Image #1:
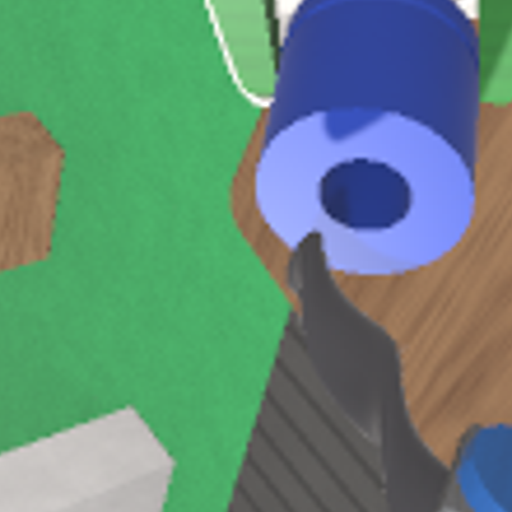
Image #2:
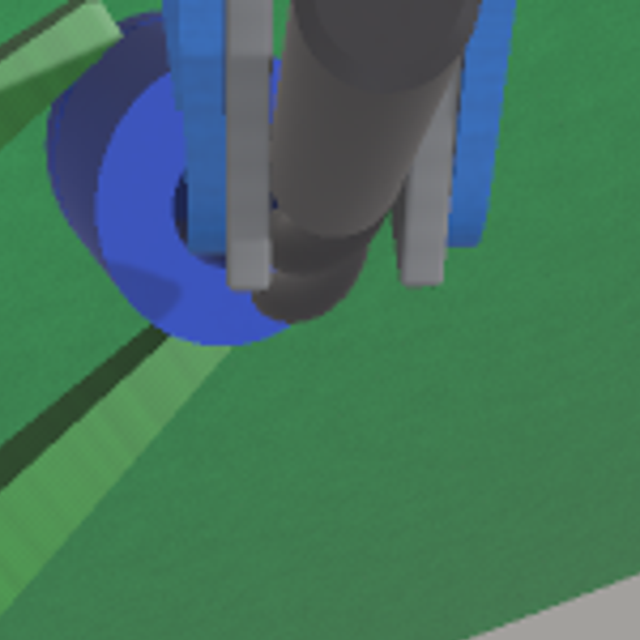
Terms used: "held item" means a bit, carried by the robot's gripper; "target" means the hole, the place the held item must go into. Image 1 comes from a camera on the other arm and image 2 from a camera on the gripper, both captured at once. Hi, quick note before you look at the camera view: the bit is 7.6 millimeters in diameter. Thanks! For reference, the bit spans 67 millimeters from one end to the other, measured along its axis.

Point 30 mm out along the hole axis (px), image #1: (334, 432)
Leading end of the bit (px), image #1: (304, 261)
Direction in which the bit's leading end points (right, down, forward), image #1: [-0.43, -0.71, 0.56]

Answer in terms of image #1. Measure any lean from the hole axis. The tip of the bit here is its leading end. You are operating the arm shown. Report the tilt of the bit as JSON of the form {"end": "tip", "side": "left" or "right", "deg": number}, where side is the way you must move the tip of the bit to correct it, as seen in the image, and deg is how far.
{"end": "tip", "side": "right", "deg": 27}
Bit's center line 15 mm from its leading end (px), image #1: (365, 374)
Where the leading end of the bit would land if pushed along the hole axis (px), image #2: (267, 255)
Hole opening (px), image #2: (230, 205)
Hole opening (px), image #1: (365, 195)
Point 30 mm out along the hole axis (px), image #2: (345, 308)
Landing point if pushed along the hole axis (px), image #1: (315, 197)

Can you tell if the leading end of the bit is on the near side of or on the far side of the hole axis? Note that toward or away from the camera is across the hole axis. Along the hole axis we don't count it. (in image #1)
Far side

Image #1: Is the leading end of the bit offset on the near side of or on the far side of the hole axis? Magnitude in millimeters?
Far side, 1 mm
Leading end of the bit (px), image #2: (299, 284)

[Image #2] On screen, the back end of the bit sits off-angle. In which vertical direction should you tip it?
Down

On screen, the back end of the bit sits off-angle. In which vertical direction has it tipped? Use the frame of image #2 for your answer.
Up

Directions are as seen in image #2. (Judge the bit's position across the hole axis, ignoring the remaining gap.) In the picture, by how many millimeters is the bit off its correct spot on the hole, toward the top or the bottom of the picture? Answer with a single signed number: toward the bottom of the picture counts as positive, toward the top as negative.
+4 mm

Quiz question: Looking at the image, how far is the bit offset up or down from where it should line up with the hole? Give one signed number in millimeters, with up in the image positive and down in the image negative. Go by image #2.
-4 mm
